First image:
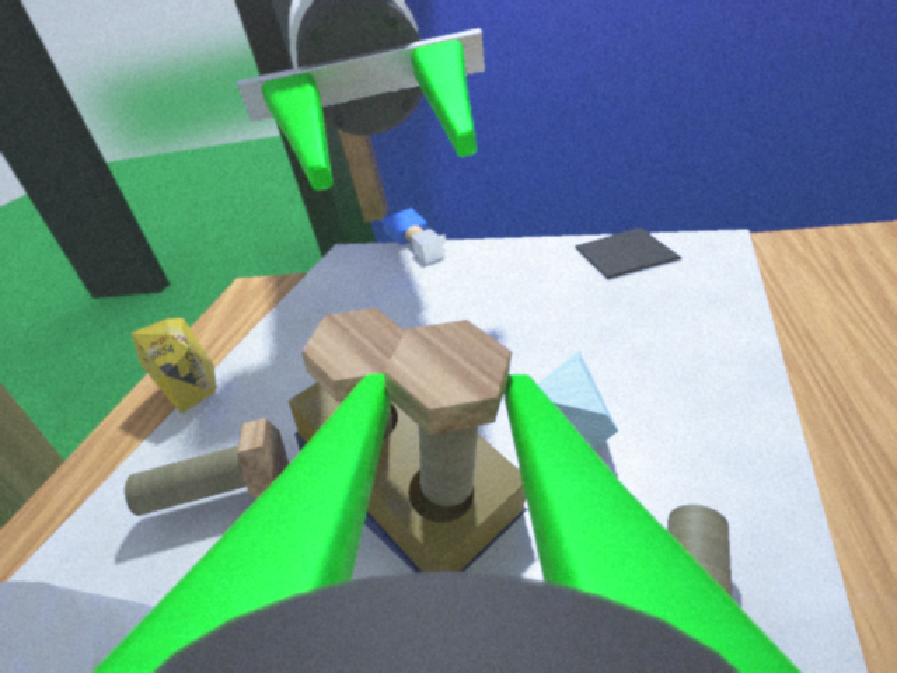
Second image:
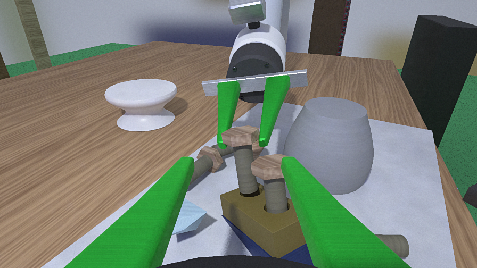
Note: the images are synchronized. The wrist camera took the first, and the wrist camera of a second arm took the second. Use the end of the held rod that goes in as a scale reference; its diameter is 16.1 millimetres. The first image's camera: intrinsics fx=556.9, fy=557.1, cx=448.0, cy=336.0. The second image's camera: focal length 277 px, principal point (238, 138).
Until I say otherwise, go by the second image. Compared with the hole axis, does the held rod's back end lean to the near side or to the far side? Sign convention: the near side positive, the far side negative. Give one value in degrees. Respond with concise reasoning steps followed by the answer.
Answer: If it were straight, the held rod would be seen about 65° from end-on
It's seen about 63° from end-on
Its back end leans 65 - 63 = 2° to the near side, so its tip points to the far side
So: 2
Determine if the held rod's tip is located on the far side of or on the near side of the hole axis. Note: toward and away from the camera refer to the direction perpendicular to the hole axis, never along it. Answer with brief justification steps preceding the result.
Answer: The second image: tip at (248, 189), hole at (251, 191)
The first image: tip at (447, 481), hole at (441, 490)
Let g be the gap along the axis, d the offset away from the second image's camera, and s the offset to the right in the second image
s ≈ -2.0 mm
In the second image it looks 2.4 mm out along the axis: 0.9 g + 0.43 d = 2.4
In the first image it looks 2.6 mm out along the axis: 0.47 g - 0.85 d - 0.21 s = 2.6
Solving: g = 3.1 mm, d = -0.9 mm
So: near side
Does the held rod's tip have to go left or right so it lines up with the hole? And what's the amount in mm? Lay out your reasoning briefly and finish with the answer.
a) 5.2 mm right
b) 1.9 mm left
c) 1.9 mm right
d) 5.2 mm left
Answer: Tip at (248, 189), hole at (251, 191)
Gap along the axis ≈ 3.1 mm
Pushed straight in, it lands at (248, 192)
Its miss has a component of 2.2 px left
Scale that way ≈ 1.13 px/mm
Offset = 2.2 / 1.13 = 1.9 mm
So: c
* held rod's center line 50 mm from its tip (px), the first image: (449, 372)
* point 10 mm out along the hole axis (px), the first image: (441, 474)
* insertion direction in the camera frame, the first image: [-0.01, 0.69, 0.72]
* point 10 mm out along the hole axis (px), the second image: (249, 181)
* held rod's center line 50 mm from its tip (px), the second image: (240, 135)
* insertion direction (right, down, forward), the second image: [0.13, 0.96, 0.25]
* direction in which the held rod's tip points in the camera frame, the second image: [0.14, 0.95, 0.27]
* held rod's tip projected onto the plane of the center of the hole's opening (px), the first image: (447, 486)
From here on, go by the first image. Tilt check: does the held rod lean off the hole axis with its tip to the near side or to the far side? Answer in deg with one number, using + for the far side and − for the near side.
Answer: -2
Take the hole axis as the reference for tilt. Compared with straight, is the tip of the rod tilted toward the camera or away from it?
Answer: The tip is tilted 2° toward the camera.
